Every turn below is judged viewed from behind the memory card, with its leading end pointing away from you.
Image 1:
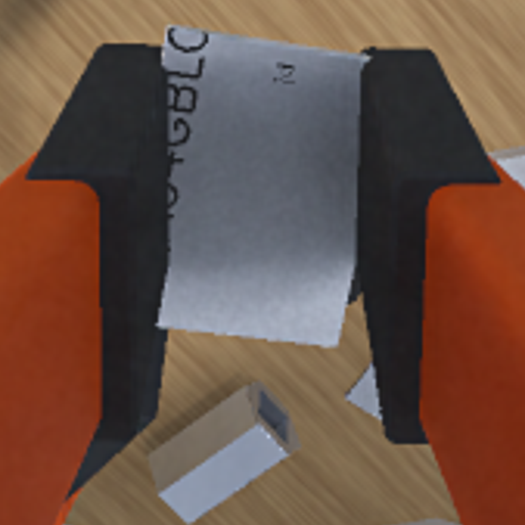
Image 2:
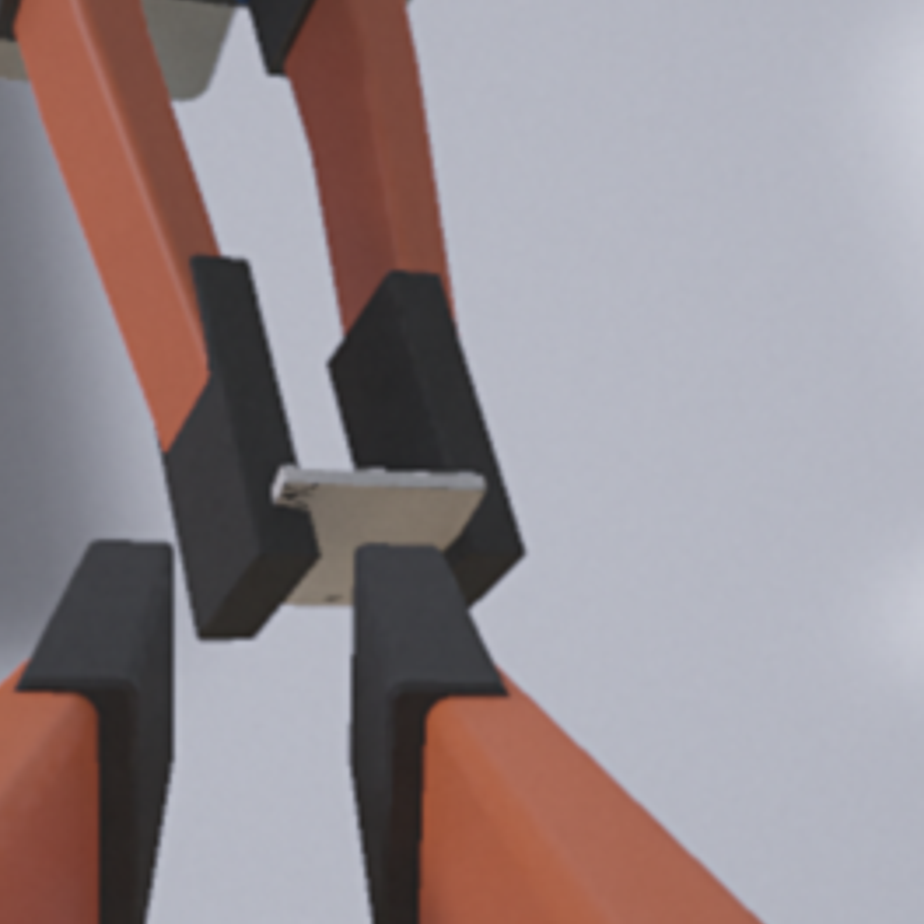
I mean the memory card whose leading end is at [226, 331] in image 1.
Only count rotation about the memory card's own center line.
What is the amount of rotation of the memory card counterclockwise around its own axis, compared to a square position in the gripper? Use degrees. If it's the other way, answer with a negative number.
8

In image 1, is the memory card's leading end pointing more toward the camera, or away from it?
Away
